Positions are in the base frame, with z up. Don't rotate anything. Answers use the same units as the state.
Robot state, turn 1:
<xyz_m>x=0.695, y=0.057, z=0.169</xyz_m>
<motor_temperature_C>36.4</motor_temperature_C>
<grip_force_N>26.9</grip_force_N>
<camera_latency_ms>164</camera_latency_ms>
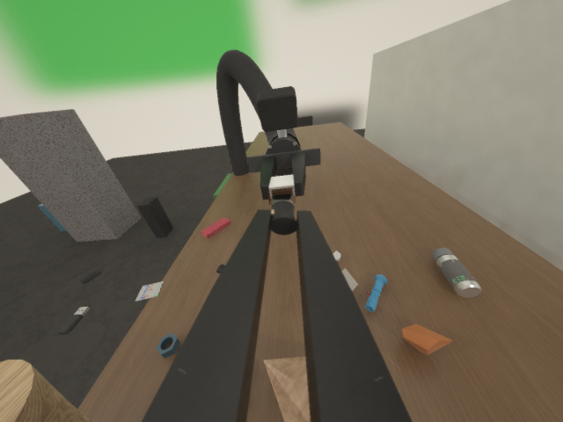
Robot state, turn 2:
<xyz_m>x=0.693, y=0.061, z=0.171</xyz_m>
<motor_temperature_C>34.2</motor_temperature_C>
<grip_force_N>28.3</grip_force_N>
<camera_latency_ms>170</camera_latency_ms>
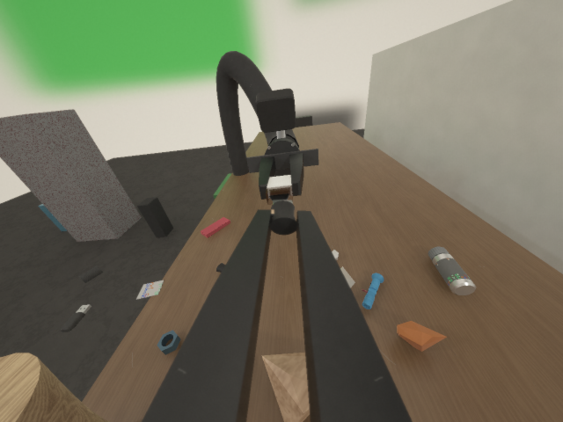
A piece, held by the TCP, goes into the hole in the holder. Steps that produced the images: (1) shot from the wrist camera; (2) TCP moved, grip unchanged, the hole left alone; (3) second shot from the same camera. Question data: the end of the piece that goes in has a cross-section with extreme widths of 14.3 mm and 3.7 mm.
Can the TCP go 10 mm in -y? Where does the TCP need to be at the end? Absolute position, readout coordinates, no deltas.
x=0.693, y=0.051, z=0.171
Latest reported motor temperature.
34.2 C
